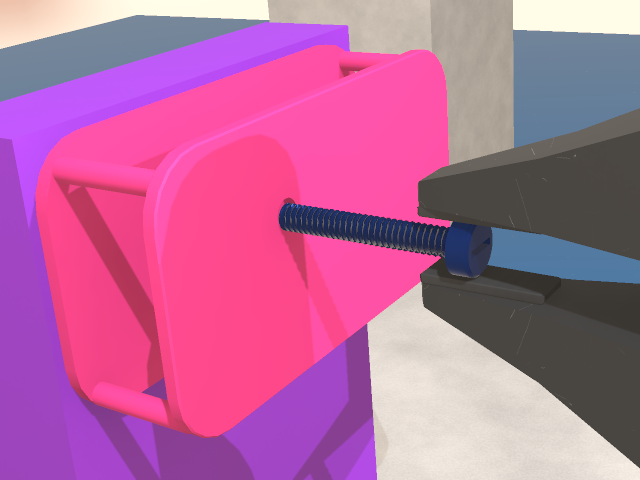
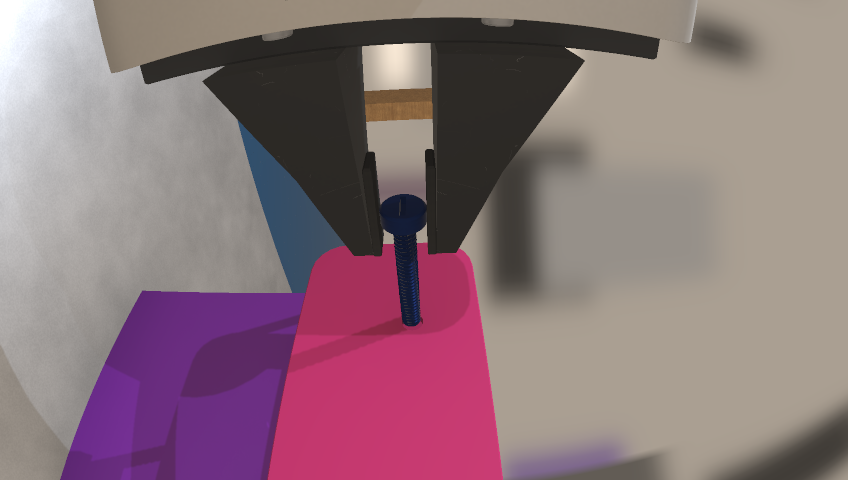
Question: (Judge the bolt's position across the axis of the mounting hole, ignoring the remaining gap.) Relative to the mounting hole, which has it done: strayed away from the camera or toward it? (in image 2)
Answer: away
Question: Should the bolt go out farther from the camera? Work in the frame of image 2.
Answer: No
